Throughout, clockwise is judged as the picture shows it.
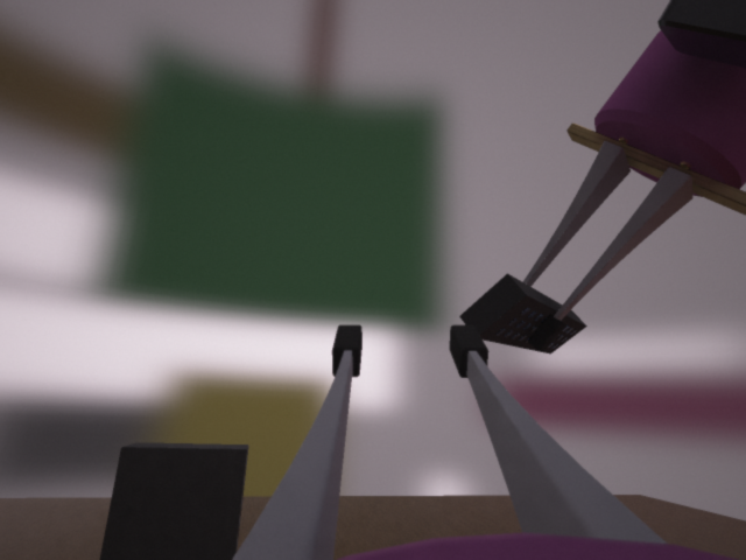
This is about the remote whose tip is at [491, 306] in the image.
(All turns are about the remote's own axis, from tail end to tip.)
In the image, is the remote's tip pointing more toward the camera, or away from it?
toward
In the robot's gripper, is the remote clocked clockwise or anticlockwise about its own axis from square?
clockwise
